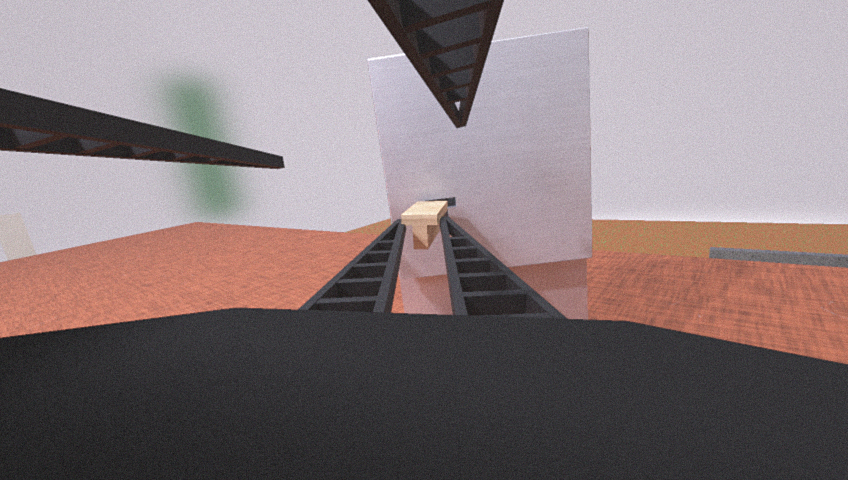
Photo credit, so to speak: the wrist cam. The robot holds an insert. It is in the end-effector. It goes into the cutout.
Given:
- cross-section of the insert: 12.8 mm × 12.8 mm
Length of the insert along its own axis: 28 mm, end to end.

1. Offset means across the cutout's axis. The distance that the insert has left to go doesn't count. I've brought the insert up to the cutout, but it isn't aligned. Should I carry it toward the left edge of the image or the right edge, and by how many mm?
The right edge, 4.0 mm
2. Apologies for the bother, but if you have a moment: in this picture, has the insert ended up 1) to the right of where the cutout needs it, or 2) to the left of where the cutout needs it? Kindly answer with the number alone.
2
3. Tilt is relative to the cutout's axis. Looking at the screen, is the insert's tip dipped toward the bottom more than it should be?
No
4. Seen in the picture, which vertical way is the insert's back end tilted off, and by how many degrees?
Down, 2°
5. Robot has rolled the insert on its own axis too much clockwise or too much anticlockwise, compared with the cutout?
clockwise
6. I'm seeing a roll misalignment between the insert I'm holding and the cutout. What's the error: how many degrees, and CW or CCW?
4° CW
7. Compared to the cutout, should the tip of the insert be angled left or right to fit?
Left.
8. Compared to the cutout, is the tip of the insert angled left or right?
Right.
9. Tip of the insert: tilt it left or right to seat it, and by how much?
Left by 10°
